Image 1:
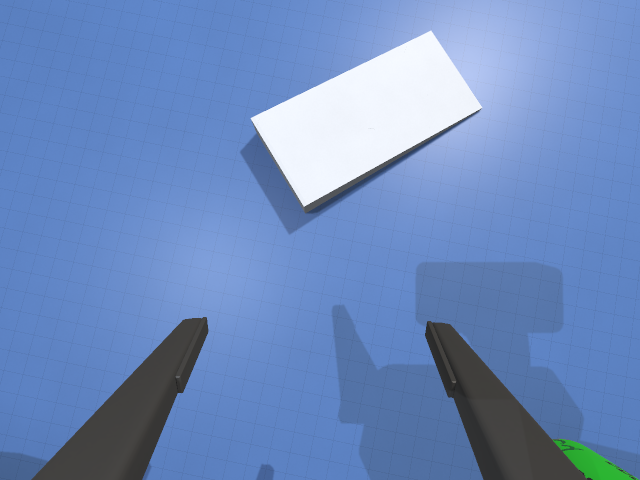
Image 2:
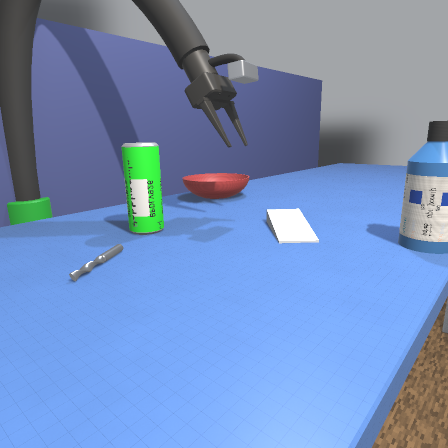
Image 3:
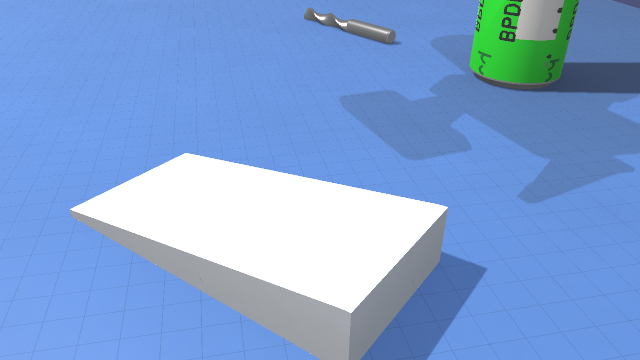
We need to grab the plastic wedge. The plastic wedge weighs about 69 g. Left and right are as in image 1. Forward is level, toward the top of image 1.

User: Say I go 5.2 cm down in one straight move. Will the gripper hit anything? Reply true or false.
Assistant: false
